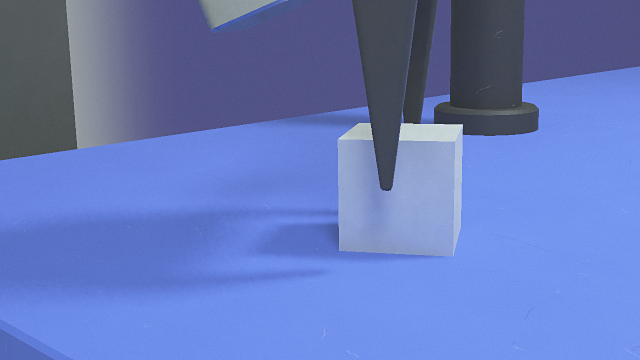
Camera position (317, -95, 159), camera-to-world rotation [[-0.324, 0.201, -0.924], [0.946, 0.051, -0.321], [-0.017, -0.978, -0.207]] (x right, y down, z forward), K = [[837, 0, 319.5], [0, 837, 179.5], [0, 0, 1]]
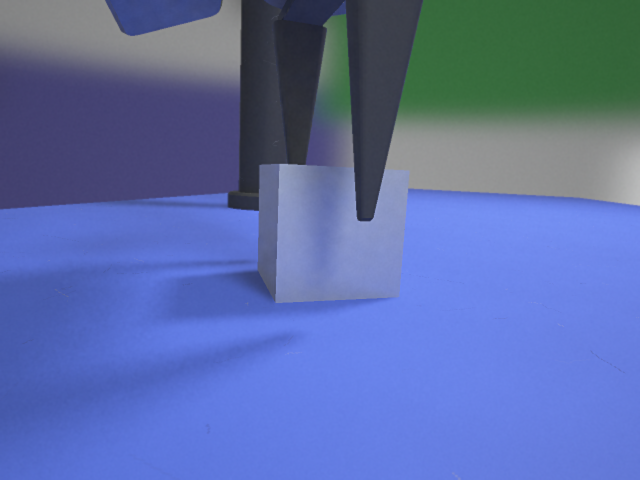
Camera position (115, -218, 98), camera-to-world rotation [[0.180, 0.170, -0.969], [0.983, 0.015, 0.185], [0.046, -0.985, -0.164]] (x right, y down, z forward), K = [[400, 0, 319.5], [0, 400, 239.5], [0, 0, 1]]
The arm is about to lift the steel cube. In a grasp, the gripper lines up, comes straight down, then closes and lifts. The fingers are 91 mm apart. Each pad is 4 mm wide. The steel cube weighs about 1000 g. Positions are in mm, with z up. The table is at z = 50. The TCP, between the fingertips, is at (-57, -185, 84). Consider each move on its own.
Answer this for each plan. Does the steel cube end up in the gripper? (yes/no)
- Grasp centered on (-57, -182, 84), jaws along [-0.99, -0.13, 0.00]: yes
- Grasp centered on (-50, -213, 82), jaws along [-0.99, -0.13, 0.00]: no
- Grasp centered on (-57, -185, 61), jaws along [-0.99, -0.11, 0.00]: yes
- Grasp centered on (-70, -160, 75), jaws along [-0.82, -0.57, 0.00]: no
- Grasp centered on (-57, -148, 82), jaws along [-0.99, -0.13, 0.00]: no
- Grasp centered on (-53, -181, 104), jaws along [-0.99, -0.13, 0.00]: no
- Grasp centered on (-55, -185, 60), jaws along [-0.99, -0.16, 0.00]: yes
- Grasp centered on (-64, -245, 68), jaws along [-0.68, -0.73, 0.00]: no
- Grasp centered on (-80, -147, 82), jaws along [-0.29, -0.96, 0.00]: no
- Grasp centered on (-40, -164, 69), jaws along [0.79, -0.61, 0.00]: no
